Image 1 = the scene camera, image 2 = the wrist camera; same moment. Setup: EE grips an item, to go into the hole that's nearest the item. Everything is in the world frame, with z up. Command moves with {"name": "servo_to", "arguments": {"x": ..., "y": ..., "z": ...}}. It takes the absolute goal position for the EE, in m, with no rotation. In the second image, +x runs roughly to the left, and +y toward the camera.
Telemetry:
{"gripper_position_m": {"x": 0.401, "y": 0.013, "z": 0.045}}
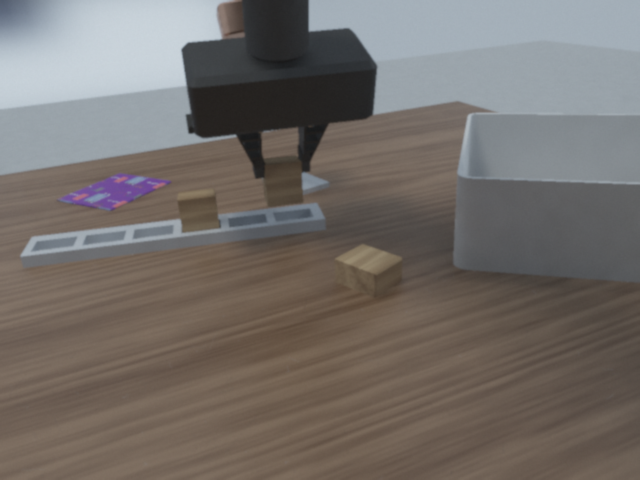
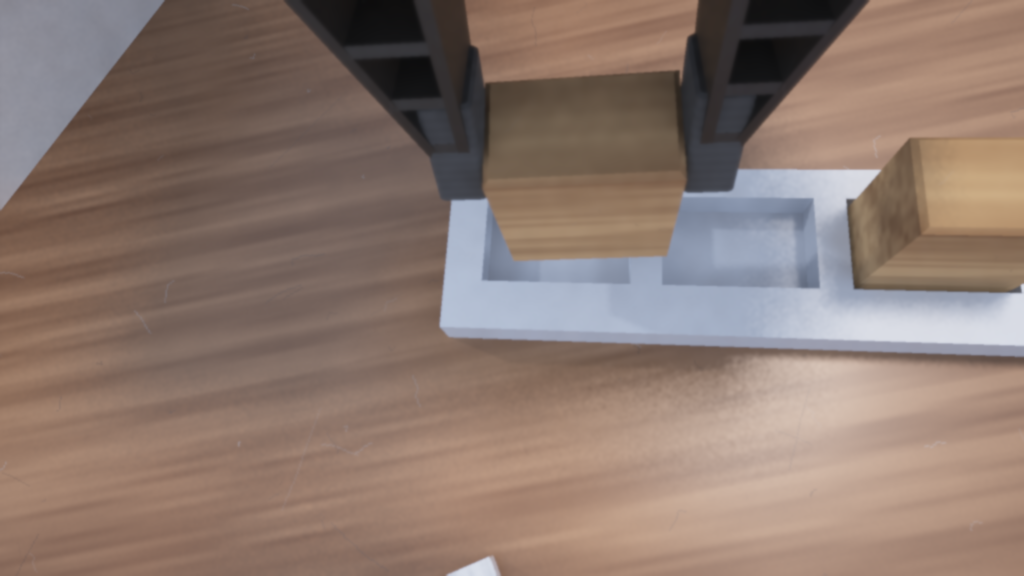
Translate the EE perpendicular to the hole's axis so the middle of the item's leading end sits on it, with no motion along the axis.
{"name": "servo_to", "arguments": {"x": 0.407, "y": 0.013, "z": 0.045}}

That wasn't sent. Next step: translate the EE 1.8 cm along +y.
{"name": "servo_to", "arguments": {"x": 0.401, "y": 0.031, "z": 0.045}}
